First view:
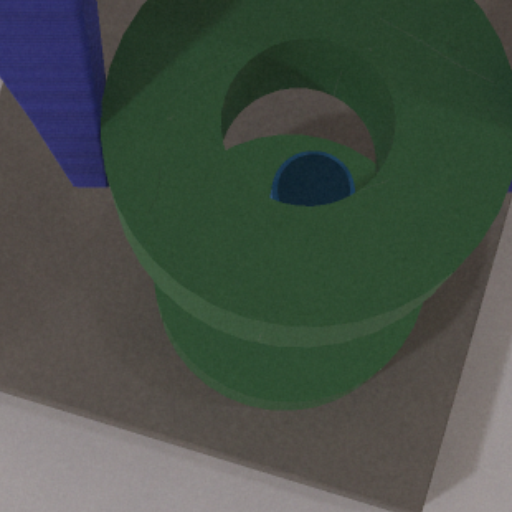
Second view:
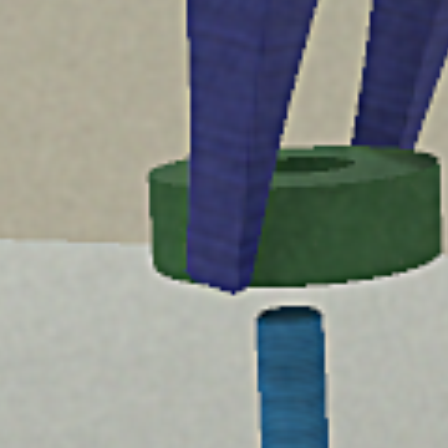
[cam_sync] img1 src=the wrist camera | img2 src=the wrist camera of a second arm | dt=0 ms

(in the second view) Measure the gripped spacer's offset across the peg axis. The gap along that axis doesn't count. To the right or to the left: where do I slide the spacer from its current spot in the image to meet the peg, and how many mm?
To the left, 1.4 mm

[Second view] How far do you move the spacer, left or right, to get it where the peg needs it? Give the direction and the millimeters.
1.4 mm left

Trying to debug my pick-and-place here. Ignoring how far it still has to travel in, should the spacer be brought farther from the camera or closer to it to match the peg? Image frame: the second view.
Closer

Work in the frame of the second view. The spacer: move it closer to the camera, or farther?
Closer

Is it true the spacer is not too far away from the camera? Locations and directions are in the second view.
No
